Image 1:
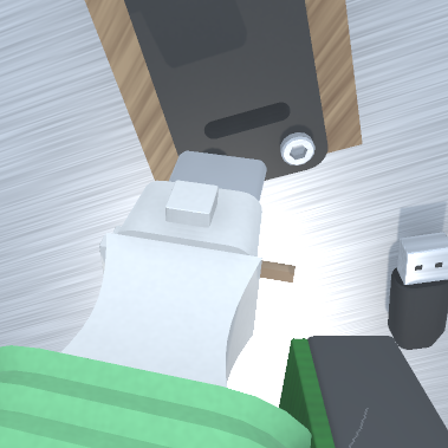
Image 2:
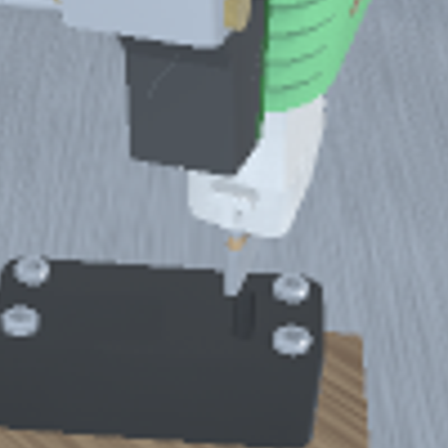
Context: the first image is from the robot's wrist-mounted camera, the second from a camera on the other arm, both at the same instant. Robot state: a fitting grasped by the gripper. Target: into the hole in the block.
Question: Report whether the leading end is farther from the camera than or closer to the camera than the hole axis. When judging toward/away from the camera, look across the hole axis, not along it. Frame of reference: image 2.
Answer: closer

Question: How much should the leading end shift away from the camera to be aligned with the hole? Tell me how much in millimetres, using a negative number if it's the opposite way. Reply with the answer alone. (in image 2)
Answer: 5

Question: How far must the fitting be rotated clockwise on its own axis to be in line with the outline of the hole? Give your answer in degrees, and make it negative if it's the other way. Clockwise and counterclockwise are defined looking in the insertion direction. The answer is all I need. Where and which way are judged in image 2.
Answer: -16

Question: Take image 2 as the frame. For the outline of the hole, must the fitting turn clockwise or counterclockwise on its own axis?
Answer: counterclockwise

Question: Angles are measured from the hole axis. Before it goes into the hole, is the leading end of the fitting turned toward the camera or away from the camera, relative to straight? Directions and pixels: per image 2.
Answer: away

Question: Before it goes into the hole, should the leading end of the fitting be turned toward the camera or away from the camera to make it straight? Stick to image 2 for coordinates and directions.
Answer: toward
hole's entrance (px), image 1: (246,121)
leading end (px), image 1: (222,161)
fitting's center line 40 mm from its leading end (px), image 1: (156,367)
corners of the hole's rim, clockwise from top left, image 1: (202,123), (287,99), (291,118), (207,141)
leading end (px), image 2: (242,265)
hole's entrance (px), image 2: (243,313)
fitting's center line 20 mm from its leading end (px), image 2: (252,172)
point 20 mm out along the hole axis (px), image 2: (254,207)
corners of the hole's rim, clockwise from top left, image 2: (233,288), (255,289), (254,340), (231,338)
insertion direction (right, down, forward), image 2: [-0.02, 0.75, 0.66]
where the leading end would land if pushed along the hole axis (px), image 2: (236,330)
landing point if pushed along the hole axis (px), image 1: (216,123)
